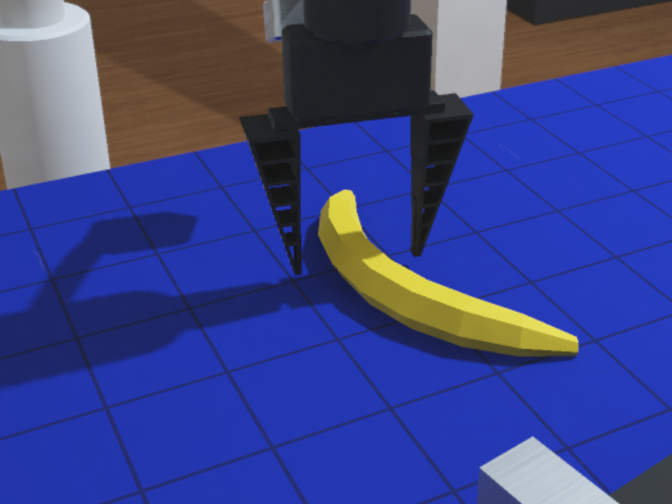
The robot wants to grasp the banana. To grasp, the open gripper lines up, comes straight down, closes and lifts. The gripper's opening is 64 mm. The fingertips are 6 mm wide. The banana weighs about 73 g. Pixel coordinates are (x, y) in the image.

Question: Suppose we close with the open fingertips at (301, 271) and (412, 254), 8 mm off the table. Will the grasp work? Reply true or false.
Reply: true
